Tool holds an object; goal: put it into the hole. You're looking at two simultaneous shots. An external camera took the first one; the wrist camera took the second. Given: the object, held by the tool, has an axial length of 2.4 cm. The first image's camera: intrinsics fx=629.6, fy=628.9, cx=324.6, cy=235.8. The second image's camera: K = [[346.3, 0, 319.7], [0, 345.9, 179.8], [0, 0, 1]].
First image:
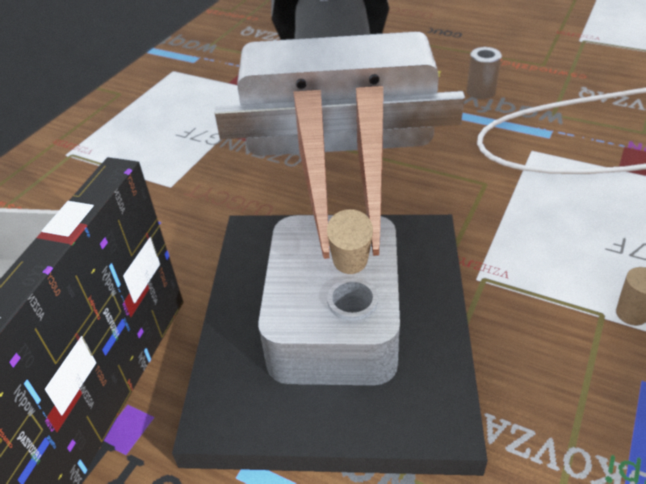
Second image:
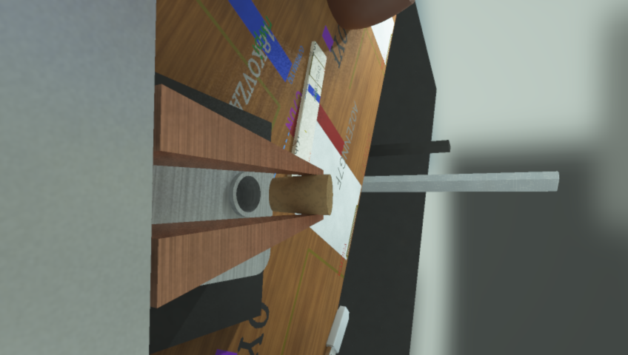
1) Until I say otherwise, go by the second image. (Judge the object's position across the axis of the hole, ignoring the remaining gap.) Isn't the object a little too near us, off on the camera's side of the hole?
Yes

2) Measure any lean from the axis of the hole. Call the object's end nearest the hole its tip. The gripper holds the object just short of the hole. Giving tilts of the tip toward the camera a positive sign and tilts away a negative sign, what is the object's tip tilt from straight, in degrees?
+18.4°
